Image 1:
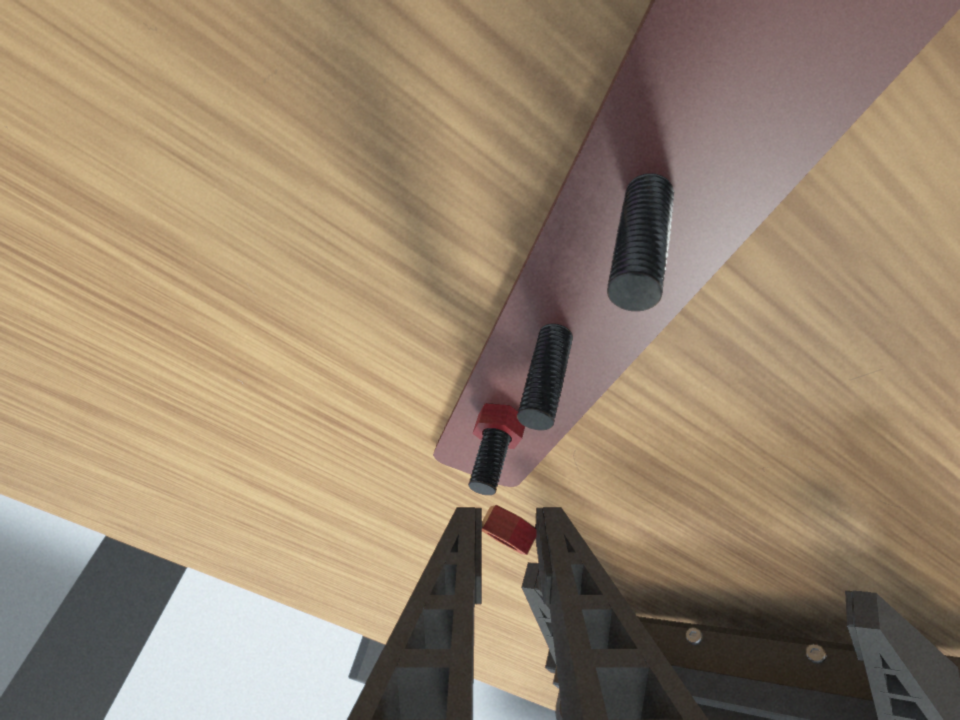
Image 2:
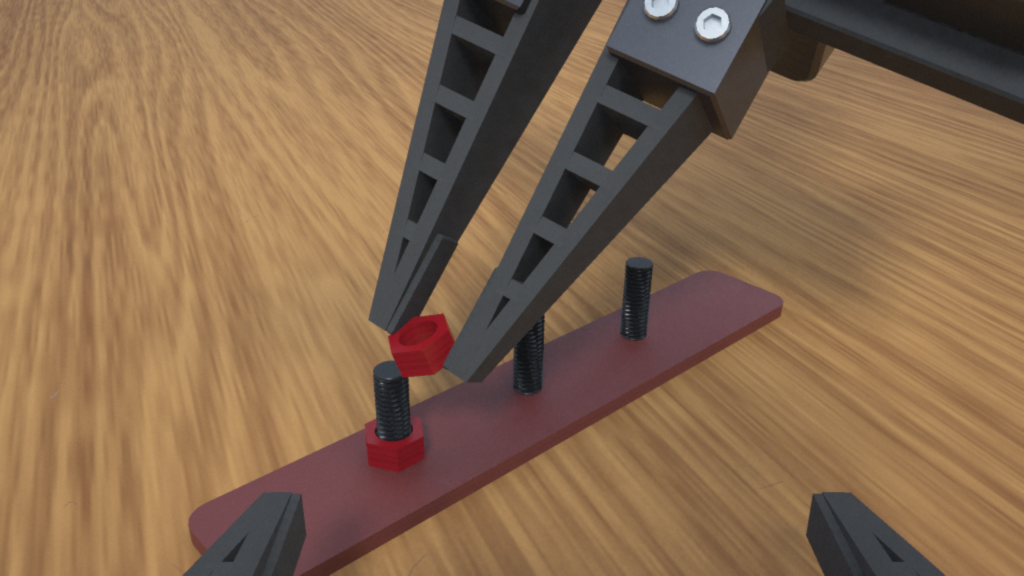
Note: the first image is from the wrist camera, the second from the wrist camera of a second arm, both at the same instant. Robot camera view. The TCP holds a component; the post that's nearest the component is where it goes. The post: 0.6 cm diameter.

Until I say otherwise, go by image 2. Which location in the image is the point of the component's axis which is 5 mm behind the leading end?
[418, 333]
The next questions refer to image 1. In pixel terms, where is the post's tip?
[481, 489]
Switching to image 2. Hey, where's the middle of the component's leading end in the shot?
[429, 358]
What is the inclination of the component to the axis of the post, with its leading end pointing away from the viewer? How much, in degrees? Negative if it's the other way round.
1
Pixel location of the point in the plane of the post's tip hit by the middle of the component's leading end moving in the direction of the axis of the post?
[430, 380]
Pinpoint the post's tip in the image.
[390, 369]
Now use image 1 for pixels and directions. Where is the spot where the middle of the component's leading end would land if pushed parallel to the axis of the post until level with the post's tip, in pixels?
[519, 497]
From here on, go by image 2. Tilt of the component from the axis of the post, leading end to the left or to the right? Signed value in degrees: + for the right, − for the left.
20
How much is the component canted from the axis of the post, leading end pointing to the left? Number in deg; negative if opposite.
-20
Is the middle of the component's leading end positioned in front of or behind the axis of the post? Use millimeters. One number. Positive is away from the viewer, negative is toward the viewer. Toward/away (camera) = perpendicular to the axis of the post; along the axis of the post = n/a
-4.2
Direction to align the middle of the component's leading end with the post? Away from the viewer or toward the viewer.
Away
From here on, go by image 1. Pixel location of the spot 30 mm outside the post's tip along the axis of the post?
[436, 649]
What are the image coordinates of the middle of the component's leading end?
[514, 517]
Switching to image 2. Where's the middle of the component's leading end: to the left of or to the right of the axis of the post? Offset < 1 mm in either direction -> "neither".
Right
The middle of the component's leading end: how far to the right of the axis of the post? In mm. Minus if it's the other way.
6.4
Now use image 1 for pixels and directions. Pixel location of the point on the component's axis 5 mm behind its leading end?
[502, 541]
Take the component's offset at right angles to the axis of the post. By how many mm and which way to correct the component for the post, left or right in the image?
7.5 mm left
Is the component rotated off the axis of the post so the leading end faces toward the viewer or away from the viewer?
Toward
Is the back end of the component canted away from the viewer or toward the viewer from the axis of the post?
Away
